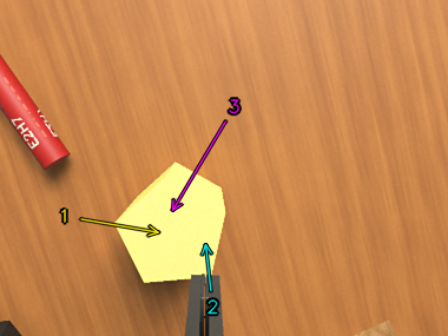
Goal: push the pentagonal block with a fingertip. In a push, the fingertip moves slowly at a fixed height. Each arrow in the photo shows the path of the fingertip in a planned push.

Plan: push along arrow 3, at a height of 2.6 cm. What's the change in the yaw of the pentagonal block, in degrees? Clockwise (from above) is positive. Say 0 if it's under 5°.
-19
